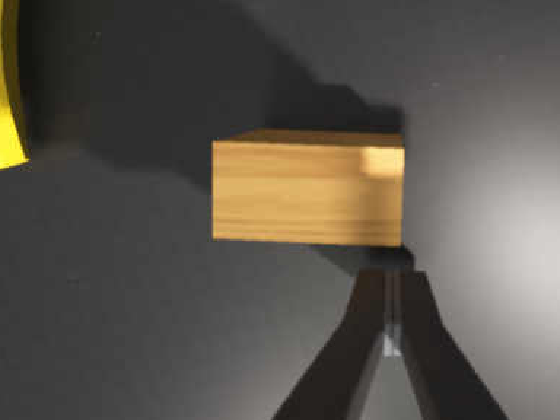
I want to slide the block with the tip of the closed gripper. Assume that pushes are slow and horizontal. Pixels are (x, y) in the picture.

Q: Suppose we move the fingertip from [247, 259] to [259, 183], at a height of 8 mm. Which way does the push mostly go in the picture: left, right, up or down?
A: up

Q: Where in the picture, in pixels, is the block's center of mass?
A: [320, 178]

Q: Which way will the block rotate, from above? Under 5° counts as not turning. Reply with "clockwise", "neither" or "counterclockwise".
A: clockwise
